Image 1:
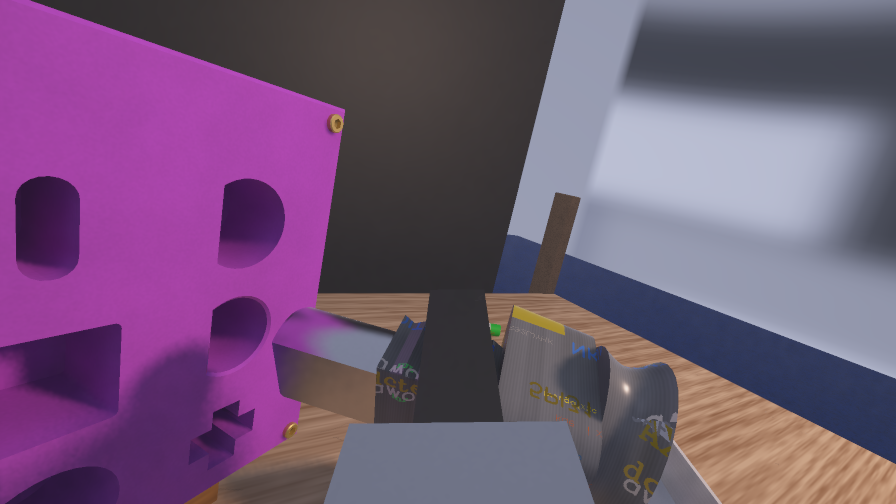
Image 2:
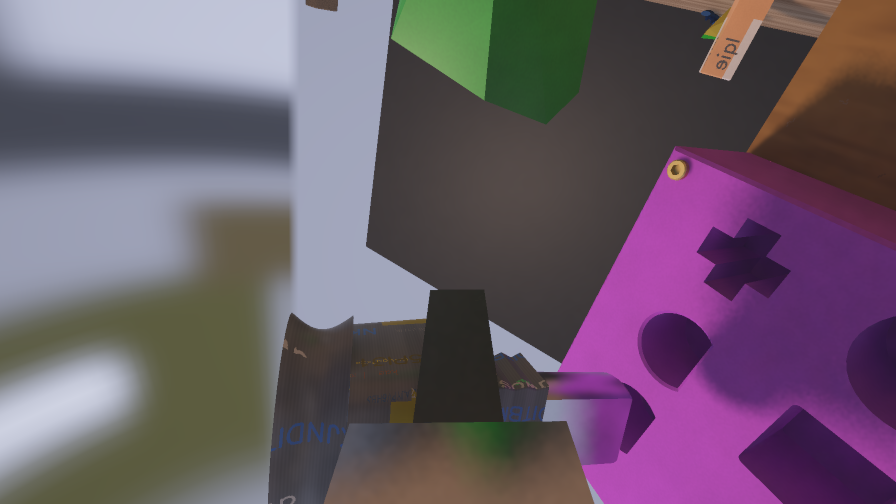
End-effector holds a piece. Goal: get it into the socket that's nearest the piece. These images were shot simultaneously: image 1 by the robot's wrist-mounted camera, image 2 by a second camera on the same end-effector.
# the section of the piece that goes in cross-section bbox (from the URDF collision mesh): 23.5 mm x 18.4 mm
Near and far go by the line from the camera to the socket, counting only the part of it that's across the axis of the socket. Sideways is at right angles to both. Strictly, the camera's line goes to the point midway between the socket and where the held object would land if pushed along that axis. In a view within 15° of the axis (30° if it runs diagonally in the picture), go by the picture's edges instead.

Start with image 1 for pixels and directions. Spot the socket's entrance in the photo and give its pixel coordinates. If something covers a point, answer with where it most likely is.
(234, 336)

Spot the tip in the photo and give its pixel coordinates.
(291, 350)

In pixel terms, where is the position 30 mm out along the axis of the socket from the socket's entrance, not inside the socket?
(305, 374)

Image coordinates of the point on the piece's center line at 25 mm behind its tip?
(383, 378)

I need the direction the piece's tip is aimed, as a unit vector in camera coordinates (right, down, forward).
[-0.96, -0.25, 0.12]

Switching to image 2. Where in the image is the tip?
(609, 415)

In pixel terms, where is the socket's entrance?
(673, 351)

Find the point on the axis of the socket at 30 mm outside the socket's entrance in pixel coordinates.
(608, 372)

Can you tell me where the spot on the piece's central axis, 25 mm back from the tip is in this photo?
(528, 418)

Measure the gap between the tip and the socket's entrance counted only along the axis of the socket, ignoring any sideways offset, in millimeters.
30.4

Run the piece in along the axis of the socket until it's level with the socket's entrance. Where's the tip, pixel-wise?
(675, 389)

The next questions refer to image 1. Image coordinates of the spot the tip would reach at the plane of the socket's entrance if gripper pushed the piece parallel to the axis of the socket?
(215, 310)

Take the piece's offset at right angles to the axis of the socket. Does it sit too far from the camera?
No.

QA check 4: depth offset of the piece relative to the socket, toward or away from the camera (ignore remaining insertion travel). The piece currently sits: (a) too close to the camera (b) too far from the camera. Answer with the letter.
a

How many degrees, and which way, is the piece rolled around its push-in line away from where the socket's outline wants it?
21° counterclockwise.

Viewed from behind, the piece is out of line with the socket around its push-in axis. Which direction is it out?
Counterclockwise

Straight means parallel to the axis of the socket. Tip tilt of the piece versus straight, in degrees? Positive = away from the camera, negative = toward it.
-13°

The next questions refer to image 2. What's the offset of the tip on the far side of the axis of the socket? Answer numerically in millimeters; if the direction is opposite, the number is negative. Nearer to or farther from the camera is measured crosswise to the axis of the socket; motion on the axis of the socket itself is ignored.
6.3

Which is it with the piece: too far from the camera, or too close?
Too far from the camera, 6.3 mm.
